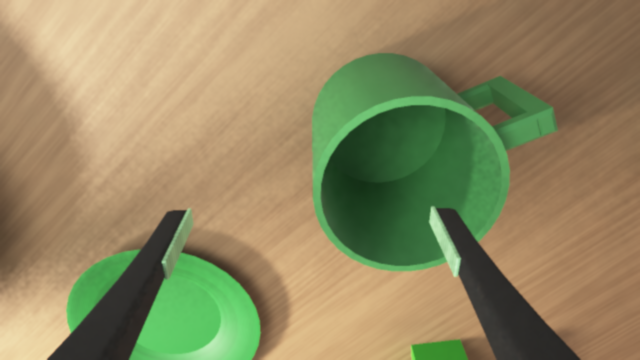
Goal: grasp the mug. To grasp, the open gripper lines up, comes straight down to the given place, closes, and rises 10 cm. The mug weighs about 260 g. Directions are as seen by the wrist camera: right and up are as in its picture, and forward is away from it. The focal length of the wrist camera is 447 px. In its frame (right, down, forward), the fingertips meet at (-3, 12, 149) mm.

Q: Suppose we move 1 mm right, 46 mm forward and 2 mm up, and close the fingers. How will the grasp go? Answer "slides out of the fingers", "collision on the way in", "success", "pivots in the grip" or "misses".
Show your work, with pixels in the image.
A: Open fingertips: (225, 202) and (406, 200)
Their height above the table: 98 mm
Way in: clear.
Between the pads: nothing. They close 3 mm short of it.
Answer: misses
